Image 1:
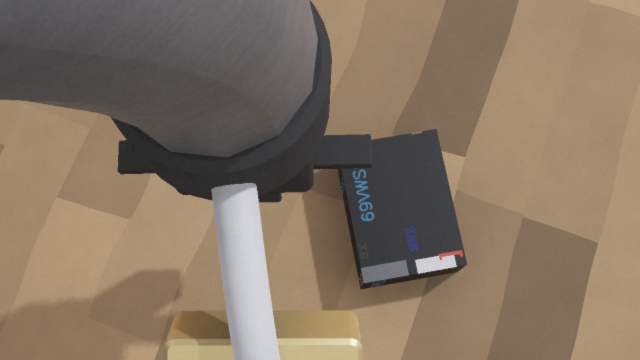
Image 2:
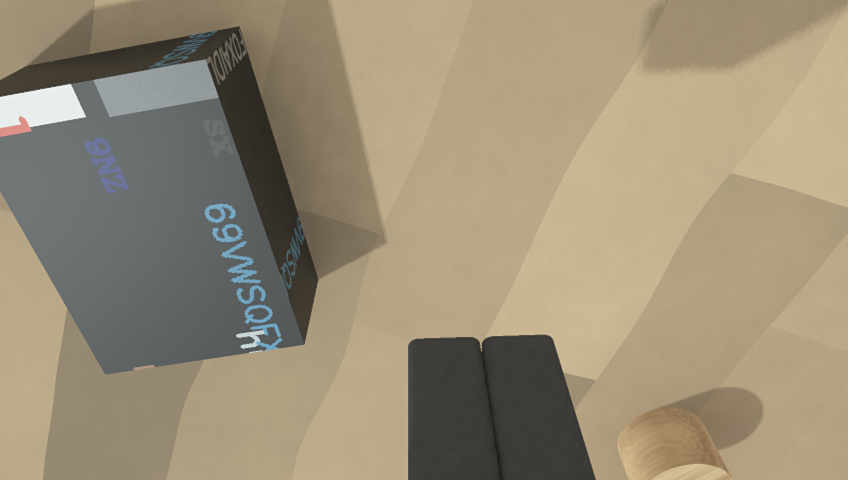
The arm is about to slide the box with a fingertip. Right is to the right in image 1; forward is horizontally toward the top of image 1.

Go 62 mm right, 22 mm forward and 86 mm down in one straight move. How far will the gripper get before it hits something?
About 67 mm
